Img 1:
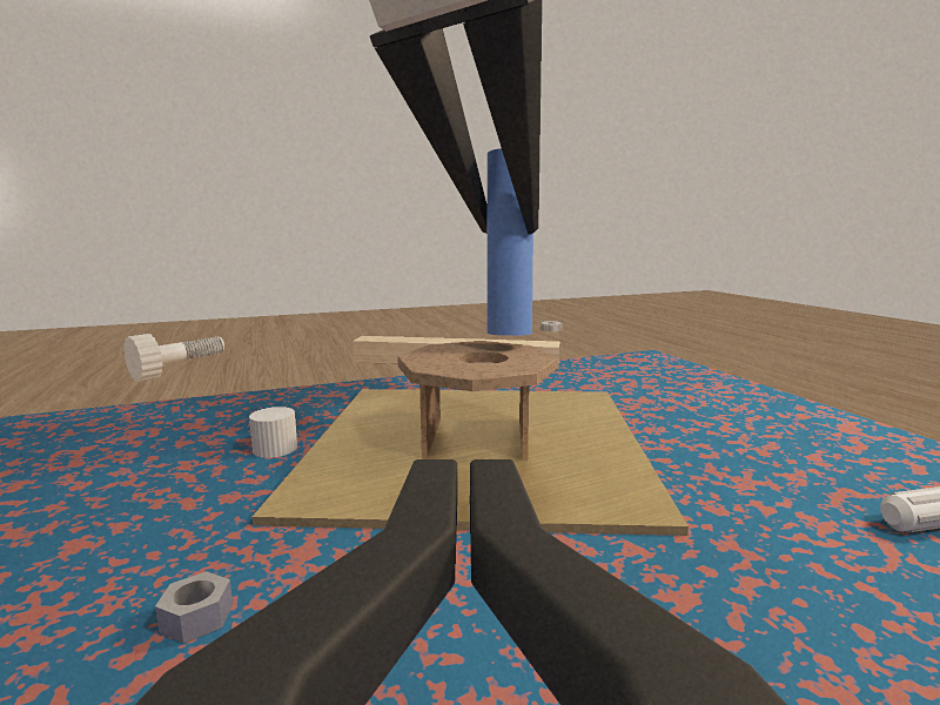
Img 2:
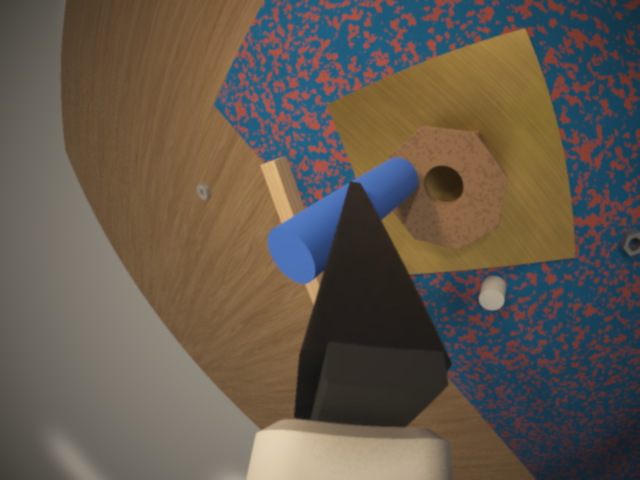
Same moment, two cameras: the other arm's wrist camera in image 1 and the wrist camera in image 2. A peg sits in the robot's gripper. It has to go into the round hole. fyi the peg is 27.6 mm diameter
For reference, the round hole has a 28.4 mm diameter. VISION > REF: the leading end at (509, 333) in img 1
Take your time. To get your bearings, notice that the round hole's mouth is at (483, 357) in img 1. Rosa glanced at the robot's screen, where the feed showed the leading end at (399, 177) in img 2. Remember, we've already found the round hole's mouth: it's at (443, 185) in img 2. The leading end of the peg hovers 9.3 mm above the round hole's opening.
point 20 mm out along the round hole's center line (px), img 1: (483, 323)
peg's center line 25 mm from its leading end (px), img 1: (509, 292)
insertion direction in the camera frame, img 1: [0.00, 0.97, 0.22]
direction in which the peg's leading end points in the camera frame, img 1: [0.00, 0.99, 0.12]
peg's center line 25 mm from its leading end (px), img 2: (382, 189)
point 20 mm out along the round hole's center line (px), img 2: (436, 195)
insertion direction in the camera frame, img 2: [0.53, -0.44, 0.72]
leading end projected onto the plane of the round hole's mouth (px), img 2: (403, 173)
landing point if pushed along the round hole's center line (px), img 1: (509, 348)

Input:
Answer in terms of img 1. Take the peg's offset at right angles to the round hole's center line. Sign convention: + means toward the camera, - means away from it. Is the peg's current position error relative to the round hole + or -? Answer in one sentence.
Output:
The error is -.

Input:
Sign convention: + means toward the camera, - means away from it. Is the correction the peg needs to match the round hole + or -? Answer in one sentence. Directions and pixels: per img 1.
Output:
The correction is +.

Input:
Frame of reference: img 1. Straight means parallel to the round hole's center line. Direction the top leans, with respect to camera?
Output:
Away from the camera.

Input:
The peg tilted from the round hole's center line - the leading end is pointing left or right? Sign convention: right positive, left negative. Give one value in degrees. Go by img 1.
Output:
0

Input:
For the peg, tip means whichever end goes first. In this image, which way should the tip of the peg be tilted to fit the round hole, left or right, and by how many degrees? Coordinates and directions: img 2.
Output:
Left, 5 degrees

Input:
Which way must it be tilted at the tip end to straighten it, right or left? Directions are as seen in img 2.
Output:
left
